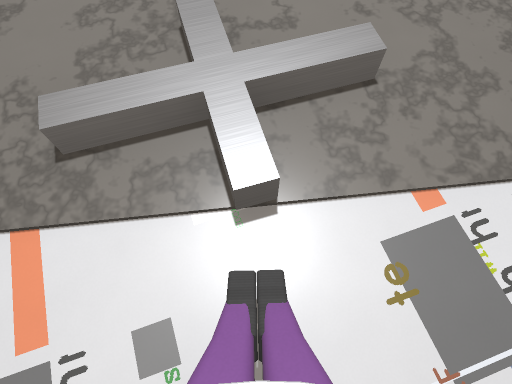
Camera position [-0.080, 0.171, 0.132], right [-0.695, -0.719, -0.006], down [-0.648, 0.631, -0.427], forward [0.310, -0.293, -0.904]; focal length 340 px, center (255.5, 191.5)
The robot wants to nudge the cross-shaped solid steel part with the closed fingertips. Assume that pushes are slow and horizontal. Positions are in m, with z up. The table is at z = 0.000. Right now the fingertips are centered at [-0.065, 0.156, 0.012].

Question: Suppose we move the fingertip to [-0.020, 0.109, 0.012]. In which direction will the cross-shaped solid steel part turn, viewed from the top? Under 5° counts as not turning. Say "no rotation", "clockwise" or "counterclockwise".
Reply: counterclockwise

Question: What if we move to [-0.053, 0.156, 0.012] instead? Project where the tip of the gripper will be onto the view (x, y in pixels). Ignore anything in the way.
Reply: [234, 259]

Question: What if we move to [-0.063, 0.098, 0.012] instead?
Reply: [358, 176]

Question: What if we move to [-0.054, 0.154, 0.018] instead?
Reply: [238, 252]
